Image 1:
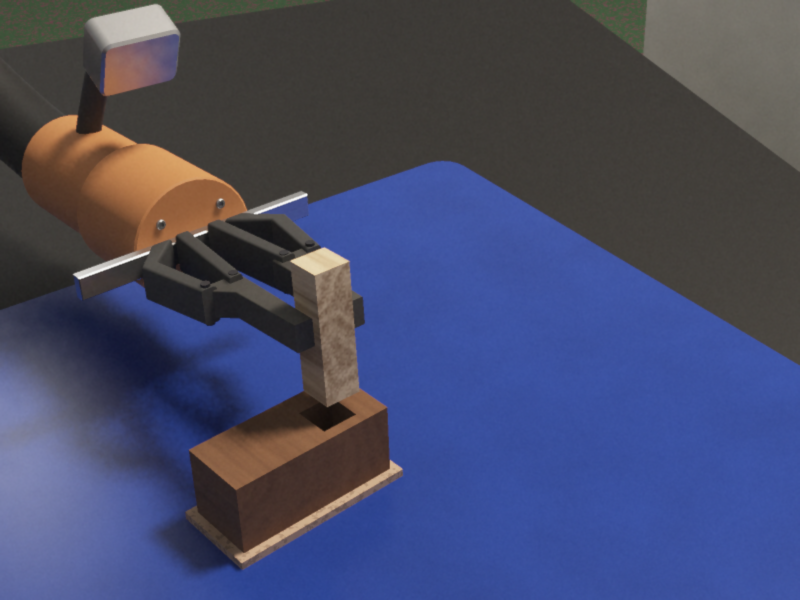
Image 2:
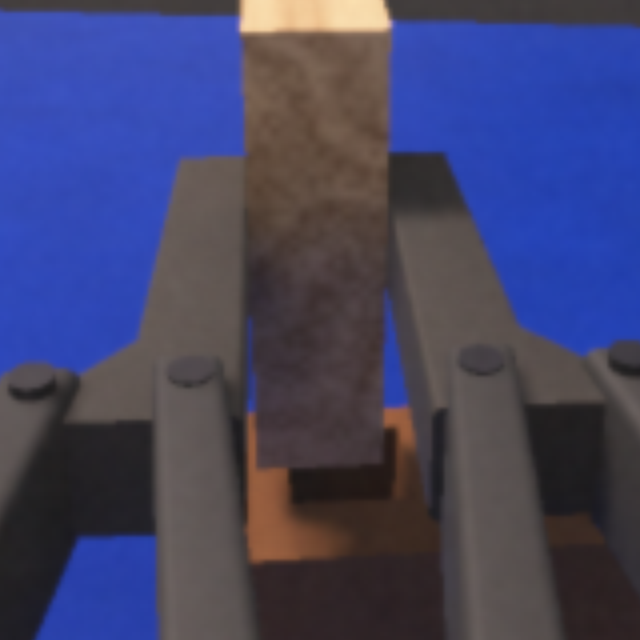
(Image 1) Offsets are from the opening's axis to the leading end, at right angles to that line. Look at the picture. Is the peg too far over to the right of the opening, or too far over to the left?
right
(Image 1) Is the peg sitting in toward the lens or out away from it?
out
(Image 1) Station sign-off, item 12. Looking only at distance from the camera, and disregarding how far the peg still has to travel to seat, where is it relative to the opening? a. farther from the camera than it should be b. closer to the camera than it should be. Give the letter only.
a
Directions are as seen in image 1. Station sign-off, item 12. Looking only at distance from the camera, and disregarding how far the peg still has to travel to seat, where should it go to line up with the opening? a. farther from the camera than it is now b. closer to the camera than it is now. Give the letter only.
b
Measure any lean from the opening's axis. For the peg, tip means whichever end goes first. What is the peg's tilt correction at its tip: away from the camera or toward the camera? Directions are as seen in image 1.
The tip needs 4° away from the camera.
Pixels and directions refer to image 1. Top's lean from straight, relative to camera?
4° away from the camera.
